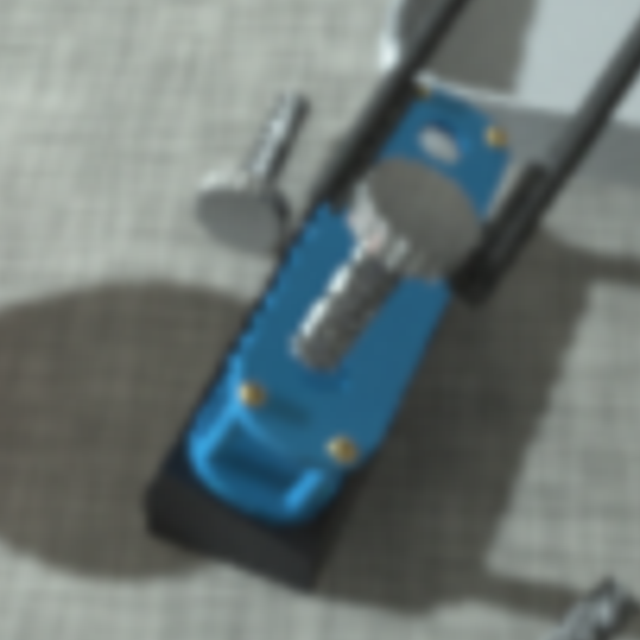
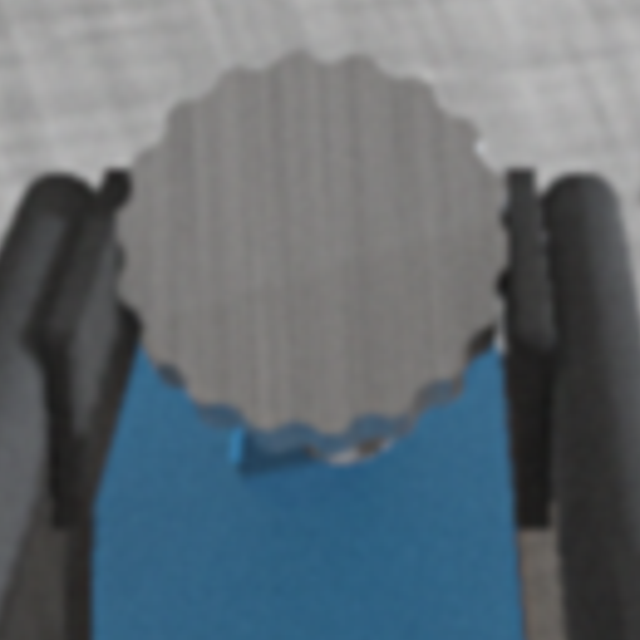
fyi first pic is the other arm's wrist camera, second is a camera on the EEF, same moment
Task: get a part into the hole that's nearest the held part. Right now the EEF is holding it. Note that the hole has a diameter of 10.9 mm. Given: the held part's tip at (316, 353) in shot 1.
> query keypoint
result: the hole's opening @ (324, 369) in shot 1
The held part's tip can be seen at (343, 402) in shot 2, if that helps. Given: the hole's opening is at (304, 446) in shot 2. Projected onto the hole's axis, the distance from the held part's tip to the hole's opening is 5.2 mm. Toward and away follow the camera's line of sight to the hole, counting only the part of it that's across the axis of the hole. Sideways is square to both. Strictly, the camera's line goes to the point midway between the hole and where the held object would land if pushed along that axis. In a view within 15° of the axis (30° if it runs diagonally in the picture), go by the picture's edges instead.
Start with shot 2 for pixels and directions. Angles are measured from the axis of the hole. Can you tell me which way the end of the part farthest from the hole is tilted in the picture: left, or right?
Left
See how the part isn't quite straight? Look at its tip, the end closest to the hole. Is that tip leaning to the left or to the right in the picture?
Right
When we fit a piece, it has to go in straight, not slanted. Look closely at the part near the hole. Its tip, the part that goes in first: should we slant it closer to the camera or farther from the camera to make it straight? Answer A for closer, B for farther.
A
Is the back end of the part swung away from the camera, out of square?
No
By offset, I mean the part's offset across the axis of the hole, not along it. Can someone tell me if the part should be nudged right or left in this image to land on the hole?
It should be nudged left.
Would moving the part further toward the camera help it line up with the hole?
Yes
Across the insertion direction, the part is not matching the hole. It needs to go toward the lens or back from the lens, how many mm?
Toward the lens, 1.0 mm.
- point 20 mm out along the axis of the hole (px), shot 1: (360, 322)
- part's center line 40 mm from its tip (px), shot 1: (411, 222)
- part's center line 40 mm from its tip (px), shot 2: (316, 258)
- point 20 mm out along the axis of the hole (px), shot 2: (290, 331)
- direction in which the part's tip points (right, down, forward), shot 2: [0.01, 0.30, 0.96]
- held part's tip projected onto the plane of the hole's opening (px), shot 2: (346, 430)
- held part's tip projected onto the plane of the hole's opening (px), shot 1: (307, 365)
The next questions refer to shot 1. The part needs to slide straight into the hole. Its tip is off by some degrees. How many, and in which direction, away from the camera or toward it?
12 degrees, toward the camera.
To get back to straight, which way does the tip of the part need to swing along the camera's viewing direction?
Away from the camera
